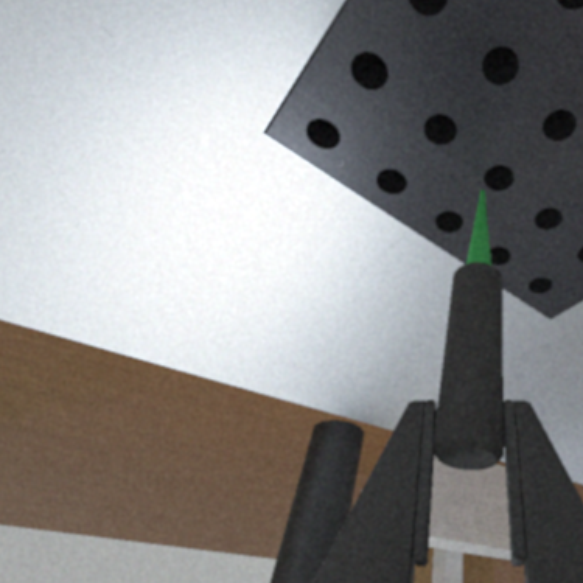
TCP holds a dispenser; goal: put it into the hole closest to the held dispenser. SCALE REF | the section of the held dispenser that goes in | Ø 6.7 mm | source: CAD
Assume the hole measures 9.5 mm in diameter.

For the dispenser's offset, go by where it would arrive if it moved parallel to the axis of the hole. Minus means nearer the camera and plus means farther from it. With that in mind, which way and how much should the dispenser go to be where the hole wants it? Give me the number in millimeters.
-2 mm

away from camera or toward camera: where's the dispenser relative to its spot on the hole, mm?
away from camera, 2 mm

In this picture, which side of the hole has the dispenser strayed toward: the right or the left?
It has strayed toward the left.

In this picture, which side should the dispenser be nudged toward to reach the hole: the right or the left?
It should be nudged toward the right.

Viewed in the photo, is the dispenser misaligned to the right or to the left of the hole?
Left

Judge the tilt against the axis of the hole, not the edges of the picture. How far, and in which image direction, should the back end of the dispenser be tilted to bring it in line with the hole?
3° to the right
